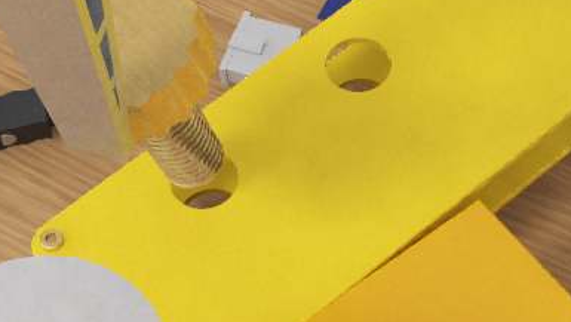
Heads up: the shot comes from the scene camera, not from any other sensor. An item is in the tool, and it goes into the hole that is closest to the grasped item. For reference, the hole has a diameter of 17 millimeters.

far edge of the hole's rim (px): [198, 150]
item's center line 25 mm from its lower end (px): [163, 114]

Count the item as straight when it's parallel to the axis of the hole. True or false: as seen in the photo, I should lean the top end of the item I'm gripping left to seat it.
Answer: False

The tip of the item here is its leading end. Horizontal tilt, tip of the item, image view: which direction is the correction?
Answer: Left
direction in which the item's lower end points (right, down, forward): [0.17, 0.39, 0.90]
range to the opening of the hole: 44.2 cm
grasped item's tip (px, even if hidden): [193, 160]
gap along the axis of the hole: 8 mm

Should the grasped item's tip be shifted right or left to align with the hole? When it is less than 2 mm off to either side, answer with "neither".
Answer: neither

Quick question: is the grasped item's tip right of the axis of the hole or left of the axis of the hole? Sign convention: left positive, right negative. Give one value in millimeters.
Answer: 2
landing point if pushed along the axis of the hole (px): [197, 178]
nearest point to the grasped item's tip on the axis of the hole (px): [200, 161]

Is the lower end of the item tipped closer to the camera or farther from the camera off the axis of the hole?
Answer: farther

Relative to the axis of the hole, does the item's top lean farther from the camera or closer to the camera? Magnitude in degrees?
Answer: 4 deg closer
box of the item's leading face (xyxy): [164, 133, 222, 187]
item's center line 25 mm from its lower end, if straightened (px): [182, 102]
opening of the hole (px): [204, 179]

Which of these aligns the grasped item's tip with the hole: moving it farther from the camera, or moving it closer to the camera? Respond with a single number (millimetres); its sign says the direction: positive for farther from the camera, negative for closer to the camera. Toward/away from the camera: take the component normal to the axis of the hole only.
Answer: -1
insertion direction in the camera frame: [0.00, 0.50, 0.86]
